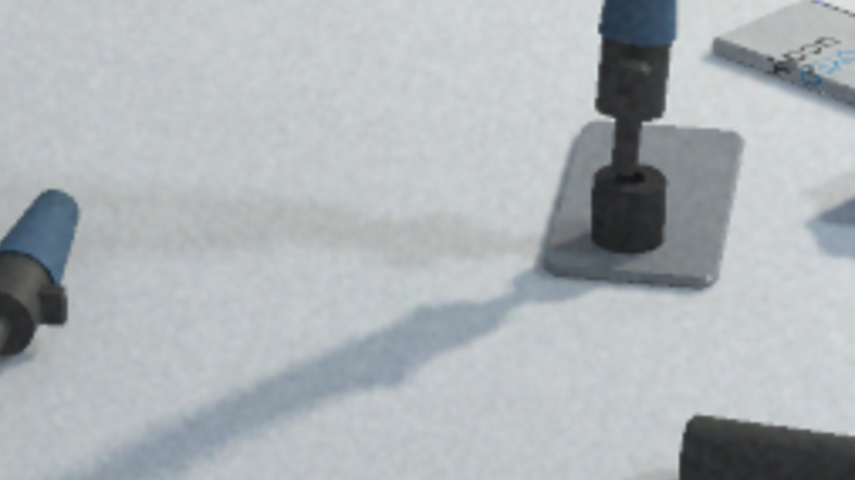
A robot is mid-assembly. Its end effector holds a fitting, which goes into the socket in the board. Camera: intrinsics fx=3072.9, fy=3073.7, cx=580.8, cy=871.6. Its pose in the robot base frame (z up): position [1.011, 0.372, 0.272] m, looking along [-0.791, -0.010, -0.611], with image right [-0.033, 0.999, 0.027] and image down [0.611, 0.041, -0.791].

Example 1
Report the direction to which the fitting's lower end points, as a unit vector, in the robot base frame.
[0.14, -0.06, -0.99]

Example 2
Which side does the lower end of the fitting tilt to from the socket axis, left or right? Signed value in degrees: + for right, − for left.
-3

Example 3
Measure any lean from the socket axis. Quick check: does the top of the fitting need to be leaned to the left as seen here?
Yes.

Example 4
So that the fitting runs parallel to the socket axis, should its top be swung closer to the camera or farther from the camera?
closer

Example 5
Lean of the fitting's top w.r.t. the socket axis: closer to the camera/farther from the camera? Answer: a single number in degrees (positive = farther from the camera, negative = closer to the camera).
8

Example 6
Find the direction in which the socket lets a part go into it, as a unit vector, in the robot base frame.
[0.00, 0.00, -1.00]

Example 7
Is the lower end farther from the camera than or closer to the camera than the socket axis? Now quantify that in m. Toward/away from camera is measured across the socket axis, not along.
closer, 0.0012 m
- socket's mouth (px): (629, 177)
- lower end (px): (623, 171)
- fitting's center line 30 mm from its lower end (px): (639, 14)
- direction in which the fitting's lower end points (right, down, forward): [-0.09, 0.87, 0.49]
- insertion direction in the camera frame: [-0.03, 0.79, 0.61]
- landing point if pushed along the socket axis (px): (623, 179)
